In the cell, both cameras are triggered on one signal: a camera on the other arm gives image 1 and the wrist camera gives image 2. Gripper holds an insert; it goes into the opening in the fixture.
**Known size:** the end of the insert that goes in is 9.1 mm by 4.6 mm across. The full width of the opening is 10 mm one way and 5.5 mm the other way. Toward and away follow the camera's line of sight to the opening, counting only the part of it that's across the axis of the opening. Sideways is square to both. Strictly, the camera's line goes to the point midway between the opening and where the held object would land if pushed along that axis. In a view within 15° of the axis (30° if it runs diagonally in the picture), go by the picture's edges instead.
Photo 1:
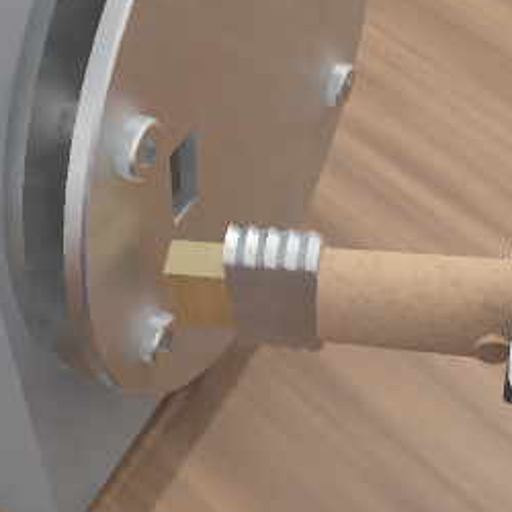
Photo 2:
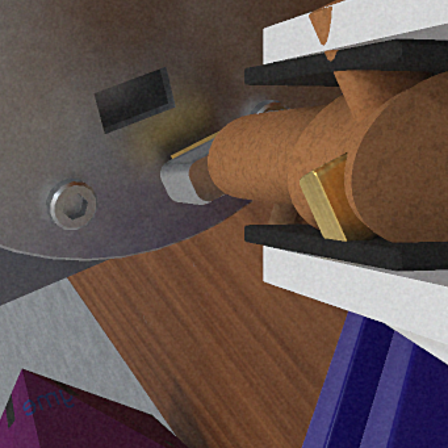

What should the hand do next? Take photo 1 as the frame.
Swing the insert's back end 15° toward the bottom of the picture and 7° to the near side, pivoting on its tip. Roll it 6° clockwise, as seen from its back end. Shift the insert 11 mm toward the top of the picture and 1 mm to the far side. Then guide it straight in.

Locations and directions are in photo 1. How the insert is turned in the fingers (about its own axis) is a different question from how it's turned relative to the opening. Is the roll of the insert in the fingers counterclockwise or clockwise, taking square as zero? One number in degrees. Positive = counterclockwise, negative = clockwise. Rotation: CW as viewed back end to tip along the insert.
26
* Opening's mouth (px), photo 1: (184, 177)
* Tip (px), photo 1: (173, 282)
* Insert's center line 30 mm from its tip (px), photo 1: (447, 305)
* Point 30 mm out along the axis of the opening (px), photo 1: (438, 267)
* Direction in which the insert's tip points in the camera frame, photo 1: [-0.99, -0.10, 0.14]
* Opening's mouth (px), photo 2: (135, 100)
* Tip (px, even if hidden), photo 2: (208, 156)
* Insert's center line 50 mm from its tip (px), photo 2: (377, 156)
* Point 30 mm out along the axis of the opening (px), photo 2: (251, 158)
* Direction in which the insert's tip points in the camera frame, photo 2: [-0.30, 0.00, 0.95]
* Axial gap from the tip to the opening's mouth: 3 mm
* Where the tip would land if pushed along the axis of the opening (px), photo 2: (196, 149)
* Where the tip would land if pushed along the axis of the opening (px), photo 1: (146, 272)

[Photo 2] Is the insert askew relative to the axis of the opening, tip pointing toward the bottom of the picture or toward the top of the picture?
Down

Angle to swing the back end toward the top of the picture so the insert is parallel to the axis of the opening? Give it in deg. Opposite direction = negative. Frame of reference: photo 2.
-8
